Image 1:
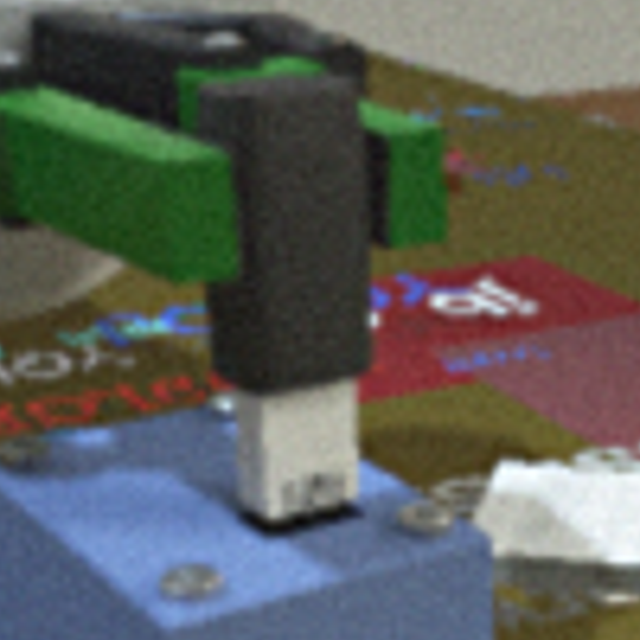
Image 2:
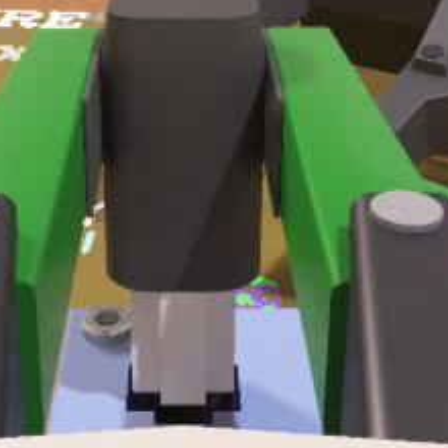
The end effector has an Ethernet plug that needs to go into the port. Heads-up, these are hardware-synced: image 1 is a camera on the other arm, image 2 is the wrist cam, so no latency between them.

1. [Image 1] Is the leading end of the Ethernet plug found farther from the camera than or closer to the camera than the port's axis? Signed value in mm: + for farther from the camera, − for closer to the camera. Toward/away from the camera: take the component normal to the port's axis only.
0.2
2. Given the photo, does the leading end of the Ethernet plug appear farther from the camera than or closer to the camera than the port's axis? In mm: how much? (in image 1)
Farther, 0.2 mm
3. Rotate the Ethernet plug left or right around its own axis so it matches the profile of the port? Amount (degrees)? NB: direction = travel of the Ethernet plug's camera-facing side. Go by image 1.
0 degrees
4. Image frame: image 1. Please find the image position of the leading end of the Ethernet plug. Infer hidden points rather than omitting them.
[299, 499]
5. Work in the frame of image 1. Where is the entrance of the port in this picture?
[301, 516]
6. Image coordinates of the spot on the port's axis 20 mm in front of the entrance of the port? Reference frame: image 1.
[292, 347]
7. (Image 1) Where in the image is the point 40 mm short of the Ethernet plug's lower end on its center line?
[280, 140]
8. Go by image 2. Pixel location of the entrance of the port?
[183, 387]
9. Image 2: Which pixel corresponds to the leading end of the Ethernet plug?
[183, 374]
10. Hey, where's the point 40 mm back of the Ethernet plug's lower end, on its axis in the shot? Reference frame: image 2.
[183, 54]
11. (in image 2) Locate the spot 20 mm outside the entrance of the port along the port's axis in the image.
[183, 240]
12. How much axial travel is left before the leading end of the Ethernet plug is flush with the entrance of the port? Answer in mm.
2.0 mm
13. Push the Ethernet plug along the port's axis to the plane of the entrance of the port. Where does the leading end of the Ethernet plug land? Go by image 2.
[183, 388]
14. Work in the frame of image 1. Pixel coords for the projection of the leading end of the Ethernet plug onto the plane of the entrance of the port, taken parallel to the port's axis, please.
[300, 515]
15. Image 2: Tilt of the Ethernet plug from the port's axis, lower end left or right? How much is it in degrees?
0 degrees
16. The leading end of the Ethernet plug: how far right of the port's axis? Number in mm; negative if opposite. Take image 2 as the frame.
0.0
